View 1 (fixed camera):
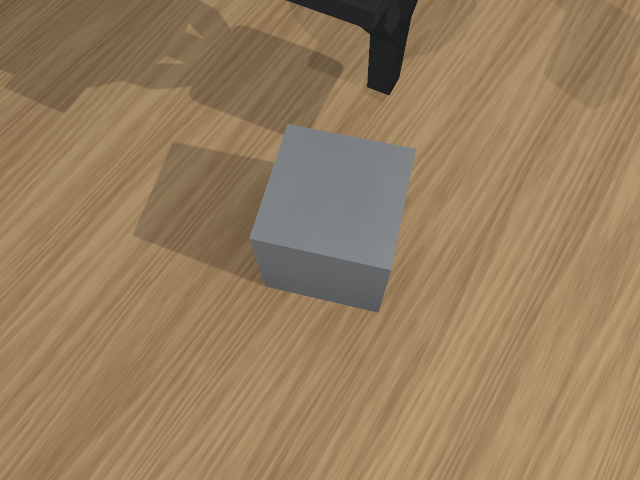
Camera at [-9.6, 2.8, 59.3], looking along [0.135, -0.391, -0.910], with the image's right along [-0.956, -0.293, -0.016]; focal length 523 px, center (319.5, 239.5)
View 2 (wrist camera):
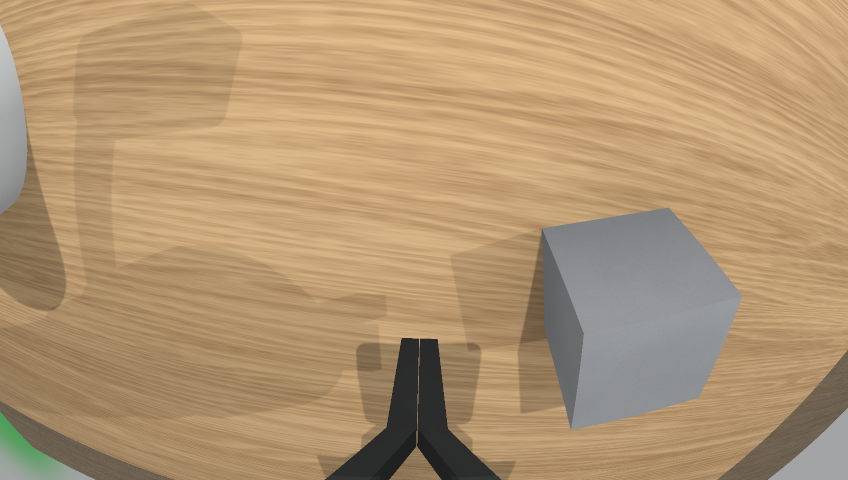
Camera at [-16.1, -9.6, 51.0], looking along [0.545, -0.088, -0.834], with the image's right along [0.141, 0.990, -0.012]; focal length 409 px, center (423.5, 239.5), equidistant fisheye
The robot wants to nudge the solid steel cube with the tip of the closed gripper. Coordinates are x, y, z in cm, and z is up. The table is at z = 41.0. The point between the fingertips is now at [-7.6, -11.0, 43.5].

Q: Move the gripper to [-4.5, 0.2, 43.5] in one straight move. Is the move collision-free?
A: No

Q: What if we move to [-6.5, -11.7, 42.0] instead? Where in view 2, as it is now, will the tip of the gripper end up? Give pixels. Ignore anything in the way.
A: [405, 341]

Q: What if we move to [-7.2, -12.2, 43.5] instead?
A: [380, 362]

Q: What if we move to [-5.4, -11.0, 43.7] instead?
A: [429, 399]

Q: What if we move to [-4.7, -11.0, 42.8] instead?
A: [432, 388]
